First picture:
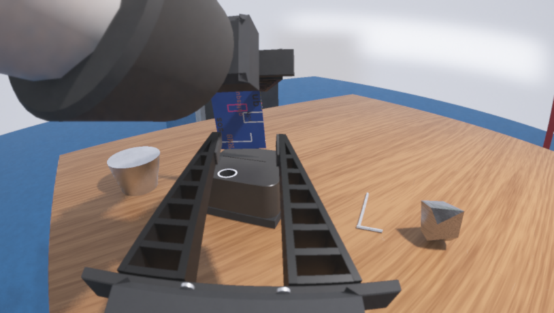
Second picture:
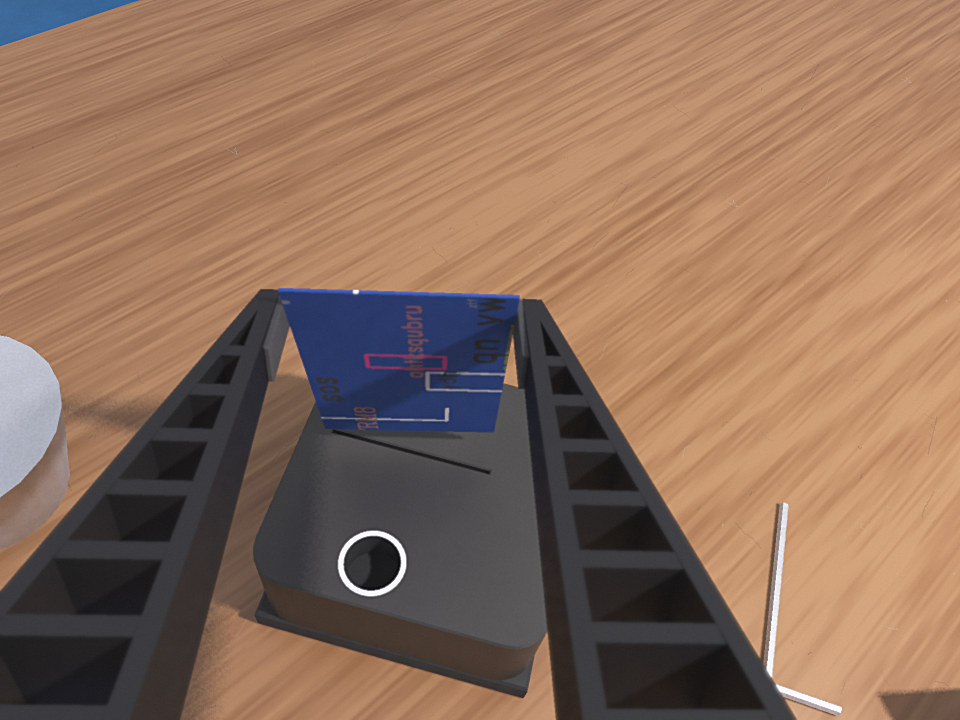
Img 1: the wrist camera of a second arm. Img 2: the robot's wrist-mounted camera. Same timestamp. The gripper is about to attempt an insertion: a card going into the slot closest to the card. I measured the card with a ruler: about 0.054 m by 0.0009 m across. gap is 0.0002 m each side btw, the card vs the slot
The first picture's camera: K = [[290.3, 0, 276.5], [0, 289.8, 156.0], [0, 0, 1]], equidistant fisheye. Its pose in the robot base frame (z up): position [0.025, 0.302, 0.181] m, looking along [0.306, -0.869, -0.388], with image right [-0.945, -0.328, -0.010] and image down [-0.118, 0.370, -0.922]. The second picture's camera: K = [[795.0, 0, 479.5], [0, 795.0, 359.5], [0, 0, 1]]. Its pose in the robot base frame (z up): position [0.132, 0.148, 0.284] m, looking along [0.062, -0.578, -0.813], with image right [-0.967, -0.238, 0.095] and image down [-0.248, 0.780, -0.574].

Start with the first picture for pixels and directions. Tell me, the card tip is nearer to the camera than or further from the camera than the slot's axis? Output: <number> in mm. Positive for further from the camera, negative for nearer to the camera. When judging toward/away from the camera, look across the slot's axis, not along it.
1.2
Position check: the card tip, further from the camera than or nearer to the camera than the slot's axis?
further
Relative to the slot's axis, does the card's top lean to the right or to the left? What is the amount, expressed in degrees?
4° left
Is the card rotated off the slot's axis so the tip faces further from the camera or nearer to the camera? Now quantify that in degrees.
9° further
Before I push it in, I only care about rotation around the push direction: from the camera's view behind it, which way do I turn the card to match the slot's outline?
Clockwise
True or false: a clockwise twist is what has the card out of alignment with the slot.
False
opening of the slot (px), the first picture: [243, 158]
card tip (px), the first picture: [242, 148]
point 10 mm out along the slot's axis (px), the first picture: [243, 150]
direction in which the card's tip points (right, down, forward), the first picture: [0.07, 0.85, 0.53]
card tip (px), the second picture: [410, 429]
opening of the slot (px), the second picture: [410, 450]
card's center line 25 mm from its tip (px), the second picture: [407, 399]
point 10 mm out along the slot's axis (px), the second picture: [411, 435]
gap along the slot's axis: 12.0 mm
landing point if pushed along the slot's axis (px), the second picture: [409, 447]
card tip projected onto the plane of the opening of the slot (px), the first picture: [243, 158]
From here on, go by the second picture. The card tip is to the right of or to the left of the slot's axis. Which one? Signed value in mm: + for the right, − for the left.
-0.5
